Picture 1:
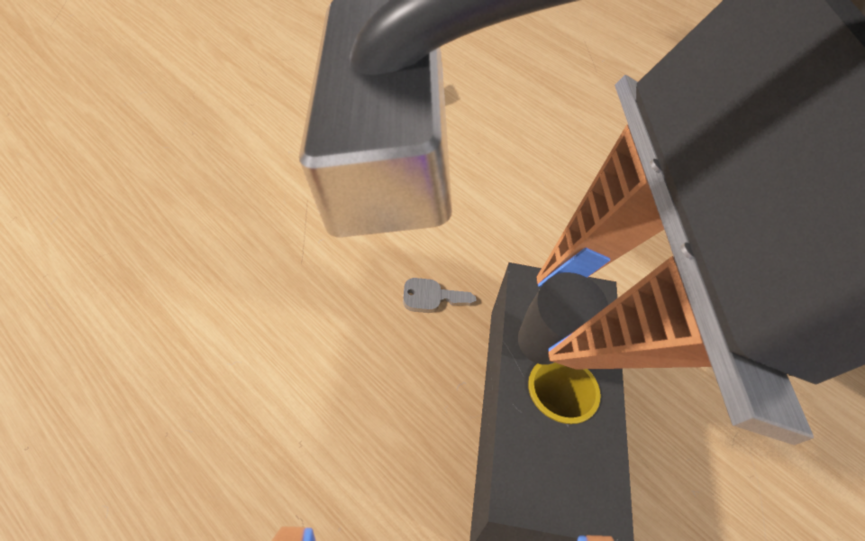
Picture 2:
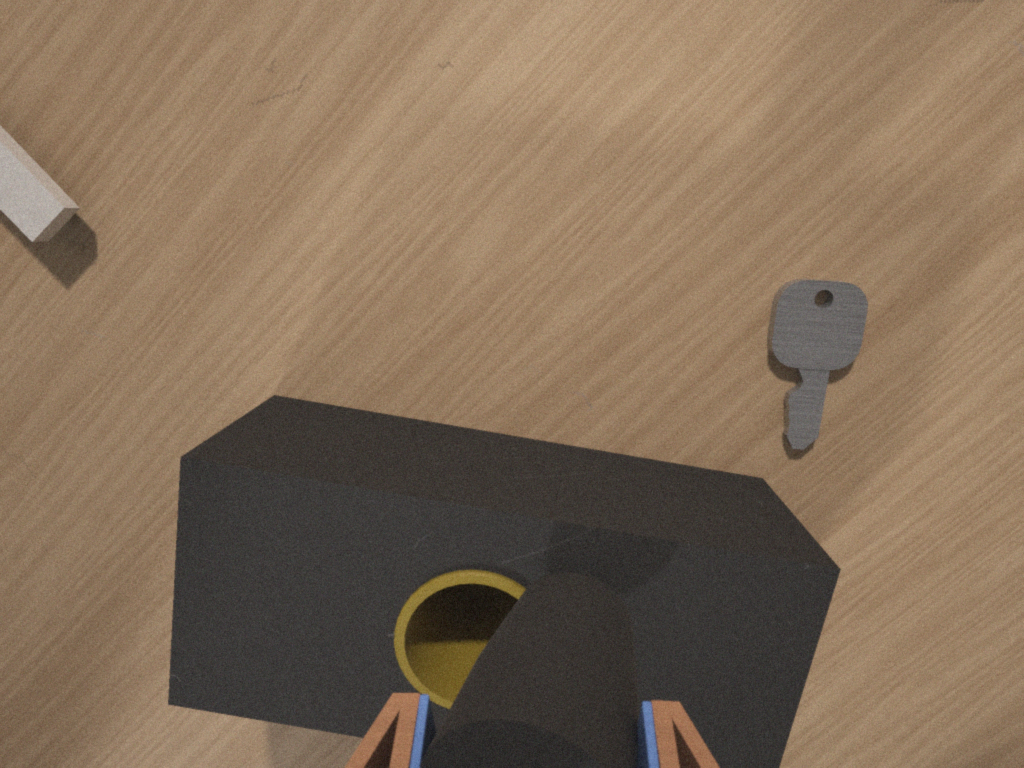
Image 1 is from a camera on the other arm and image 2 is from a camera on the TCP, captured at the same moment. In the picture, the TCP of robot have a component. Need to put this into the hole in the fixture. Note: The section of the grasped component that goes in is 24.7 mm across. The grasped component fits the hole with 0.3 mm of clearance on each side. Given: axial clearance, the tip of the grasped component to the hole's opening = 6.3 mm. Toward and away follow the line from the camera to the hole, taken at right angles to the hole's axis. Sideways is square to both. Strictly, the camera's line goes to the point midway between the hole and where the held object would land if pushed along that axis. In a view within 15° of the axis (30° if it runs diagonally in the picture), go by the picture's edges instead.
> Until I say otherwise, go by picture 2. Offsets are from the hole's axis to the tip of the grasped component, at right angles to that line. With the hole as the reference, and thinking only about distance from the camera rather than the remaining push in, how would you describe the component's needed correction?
Further from the camera

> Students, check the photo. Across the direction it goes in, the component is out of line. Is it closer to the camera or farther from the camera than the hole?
Closer

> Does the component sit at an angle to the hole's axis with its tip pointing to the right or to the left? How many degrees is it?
Right, 12°

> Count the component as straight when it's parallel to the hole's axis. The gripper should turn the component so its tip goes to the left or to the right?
So the tip goes to the left.

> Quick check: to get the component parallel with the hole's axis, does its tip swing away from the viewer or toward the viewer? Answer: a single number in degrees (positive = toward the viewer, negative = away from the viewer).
-1

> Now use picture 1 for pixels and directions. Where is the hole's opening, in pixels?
[564, 388]

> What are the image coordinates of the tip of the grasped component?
[541, 341]

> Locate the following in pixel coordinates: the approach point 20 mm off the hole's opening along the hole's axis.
[579, 364]

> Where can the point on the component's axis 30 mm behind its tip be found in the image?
[565, 314]

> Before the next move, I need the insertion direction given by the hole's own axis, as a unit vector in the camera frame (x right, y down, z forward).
[-0.10, 0.62, 0.78]

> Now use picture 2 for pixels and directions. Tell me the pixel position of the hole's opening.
[473, 646]

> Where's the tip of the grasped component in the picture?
[573, 626]

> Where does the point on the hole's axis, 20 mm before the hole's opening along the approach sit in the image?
[460, 725]

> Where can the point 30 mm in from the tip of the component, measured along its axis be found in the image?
[535, 761]

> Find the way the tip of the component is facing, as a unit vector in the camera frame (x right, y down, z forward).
[0.25, -0.24, 0.94]

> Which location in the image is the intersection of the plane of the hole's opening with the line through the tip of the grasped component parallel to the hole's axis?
[571, 605]

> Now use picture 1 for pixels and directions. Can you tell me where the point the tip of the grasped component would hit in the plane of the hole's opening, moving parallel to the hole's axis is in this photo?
[538, 348]
